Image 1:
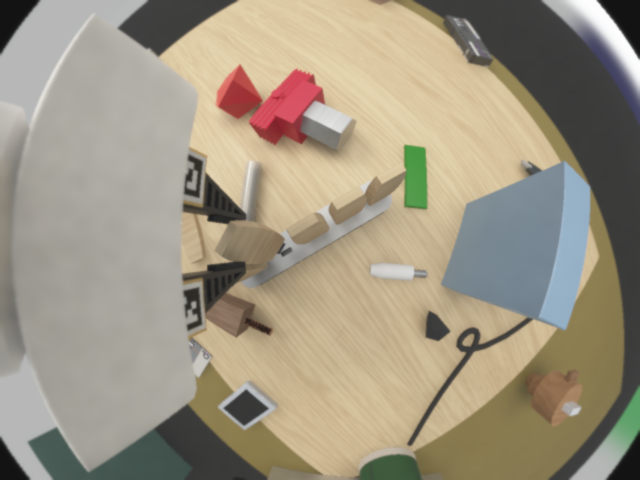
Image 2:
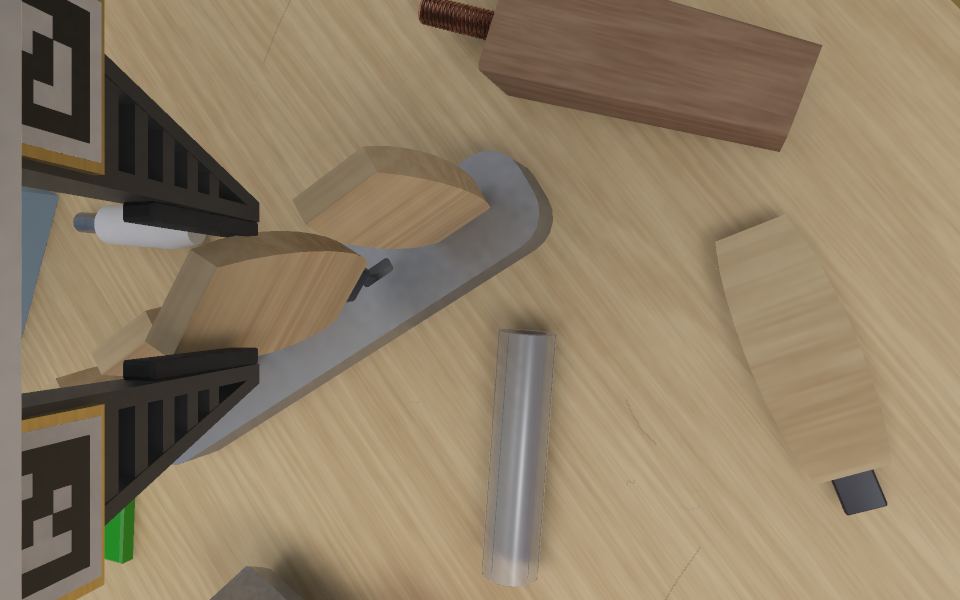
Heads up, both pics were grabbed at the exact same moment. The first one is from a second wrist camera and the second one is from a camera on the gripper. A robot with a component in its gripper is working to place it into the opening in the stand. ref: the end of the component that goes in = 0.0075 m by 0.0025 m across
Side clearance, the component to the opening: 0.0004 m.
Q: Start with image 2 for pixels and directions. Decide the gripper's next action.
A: Swing the component's back end 2.3° toward the top of the picture and 6.9° further from the camera, pivoting on its tip. Roll it 27.5° clockwise, as seen from its back end. Shift the component 2.3 mm toward the top of the picture and 0.9 mm further from the camera. Then push it straight in.
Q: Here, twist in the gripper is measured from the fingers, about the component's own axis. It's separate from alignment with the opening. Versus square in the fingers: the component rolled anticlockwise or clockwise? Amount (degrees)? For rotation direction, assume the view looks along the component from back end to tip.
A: Clockwise, 31.8°
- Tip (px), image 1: (281, 248)
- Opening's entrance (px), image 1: (286, 251)
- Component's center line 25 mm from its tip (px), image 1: (262, 245)
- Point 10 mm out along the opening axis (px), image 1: (282, 251)
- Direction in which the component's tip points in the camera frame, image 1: [0.23, 0.07, 0.97]
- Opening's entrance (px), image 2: (376, 272)
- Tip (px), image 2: (357, 283)
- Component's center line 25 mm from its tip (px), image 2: (300, 290)
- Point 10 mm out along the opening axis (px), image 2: (353, 272)
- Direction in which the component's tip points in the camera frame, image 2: [0.21, -0.07, 0.97]
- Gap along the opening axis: 9.8 mm
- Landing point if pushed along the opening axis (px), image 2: (380, 283)
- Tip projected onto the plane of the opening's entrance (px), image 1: (285, 248)
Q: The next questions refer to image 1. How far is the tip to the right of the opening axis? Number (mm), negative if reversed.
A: -0.8
